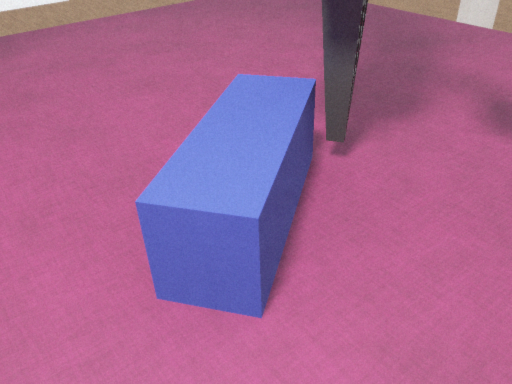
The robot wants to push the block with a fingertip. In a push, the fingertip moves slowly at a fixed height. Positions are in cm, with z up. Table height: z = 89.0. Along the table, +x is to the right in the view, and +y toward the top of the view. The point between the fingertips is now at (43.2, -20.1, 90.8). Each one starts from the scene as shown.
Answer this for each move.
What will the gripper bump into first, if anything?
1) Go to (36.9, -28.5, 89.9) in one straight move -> The block
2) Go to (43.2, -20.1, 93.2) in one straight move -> Nothing
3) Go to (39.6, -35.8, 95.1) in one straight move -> Nothing
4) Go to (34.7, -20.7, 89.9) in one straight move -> The block
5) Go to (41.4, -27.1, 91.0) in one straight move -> Nothing
